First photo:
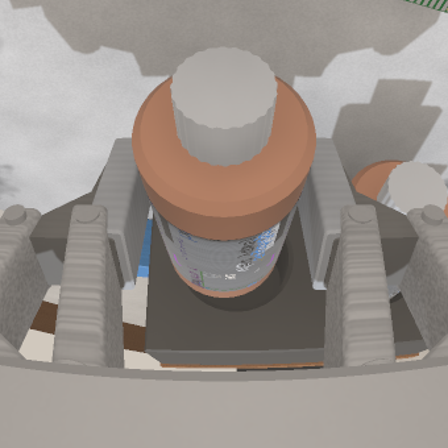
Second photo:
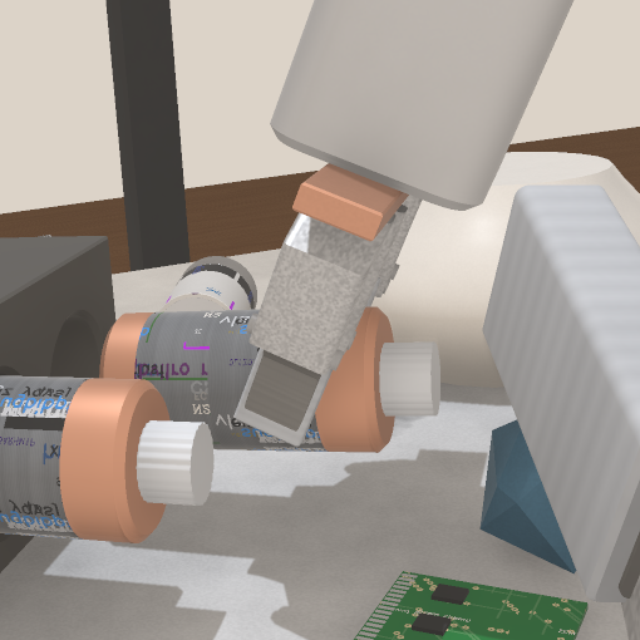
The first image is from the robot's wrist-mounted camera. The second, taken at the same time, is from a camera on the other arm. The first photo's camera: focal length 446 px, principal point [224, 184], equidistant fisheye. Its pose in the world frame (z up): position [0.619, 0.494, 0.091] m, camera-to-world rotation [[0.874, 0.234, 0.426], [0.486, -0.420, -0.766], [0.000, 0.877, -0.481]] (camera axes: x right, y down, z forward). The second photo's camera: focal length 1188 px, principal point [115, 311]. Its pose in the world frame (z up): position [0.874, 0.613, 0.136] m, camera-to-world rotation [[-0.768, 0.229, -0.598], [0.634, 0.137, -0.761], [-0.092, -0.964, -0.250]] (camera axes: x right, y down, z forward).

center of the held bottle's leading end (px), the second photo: [122, 379]

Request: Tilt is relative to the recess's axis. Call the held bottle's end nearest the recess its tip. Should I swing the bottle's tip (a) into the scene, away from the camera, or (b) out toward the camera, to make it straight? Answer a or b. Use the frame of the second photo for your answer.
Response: b

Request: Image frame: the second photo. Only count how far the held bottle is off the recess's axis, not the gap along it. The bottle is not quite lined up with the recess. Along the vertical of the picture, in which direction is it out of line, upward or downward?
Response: Upward

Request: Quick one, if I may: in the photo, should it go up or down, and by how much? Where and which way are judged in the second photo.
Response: Down, 1.7 mm

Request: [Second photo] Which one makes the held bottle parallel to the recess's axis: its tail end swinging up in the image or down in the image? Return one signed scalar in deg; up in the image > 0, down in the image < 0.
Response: -1

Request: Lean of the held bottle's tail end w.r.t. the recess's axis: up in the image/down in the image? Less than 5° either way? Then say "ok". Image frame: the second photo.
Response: ok
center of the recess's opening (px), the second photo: [80, 385]
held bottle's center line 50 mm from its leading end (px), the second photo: [306, 379]

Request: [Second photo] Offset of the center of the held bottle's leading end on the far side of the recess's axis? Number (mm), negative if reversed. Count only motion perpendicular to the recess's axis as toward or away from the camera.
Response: 3.7

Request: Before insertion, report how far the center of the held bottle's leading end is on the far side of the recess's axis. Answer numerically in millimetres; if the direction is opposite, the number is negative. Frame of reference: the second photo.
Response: 3.7
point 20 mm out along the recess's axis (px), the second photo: [150, 387]
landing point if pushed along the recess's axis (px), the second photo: [86, 379]
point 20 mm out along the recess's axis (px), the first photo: [236, 233]
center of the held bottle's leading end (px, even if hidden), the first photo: [223, 245]
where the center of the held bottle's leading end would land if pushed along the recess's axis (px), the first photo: [224, 256]
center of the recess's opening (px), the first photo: [236, 255]
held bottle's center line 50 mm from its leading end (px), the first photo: [223, 174]

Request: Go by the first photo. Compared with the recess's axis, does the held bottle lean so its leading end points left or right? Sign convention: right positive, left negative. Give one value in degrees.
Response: -1

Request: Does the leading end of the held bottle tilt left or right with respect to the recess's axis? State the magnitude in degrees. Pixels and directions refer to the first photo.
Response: left, 1°
